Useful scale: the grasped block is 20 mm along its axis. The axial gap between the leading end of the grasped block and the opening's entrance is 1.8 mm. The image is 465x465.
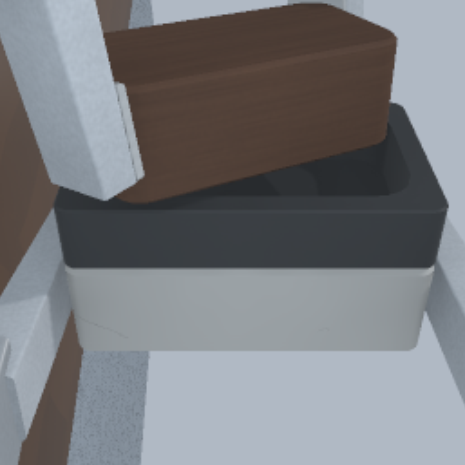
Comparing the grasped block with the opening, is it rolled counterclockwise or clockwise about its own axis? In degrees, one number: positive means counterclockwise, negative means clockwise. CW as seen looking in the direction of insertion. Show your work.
Across its leading end, its midline runs from [100, 173] to [350, 115]
Matched to the opening, that would run from [96, 144] to [373, 140]
So it's rolled about 26° counterclockwise
Answer: +26
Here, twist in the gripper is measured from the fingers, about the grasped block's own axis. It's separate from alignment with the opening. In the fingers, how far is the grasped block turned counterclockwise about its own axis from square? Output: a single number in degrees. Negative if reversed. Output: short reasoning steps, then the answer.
Across its leading end, its midline runs from [100, 173] to [350, 115]
Square in the fingers, that would run from [134, 198] to [311, 99]
So it's rolled about 25° clockwise
Answer: -25
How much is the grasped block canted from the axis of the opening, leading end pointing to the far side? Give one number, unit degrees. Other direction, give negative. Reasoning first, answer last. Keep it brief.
If it were straight, the grasped block would be seen about 61° from end-on
It's seen about 64° from end-on
Its back end leans 64 - 61 = 3° to the far side, so its leading end points to the near side
Answer: -3
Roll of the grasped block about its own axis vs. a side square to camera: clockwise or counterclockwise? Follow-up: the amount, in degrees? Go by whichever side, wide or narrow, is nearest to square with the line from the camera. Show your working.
Across its leading end, its midline runs from [100, 173] to [350, 115]
Square to the camera, that would run from [96, 144] to [373, 140]
So it's rolled about 26° counterclockwise
Answer: Counterclockwise, 26 degrees
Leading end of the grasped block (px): [234, 142]
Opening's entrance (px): [248, 149]
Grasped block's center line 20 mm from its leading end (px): [233, 39]
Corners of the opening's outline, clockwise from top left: [110, 110], [384, 110], [419, 196], [81, 196]
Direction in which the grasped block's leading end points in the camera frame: [0.01, 0.84, 0.55]
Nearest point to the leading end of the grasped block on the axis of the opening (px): [249, 141]
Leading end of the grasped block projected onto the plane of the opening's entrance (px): [234, 150]
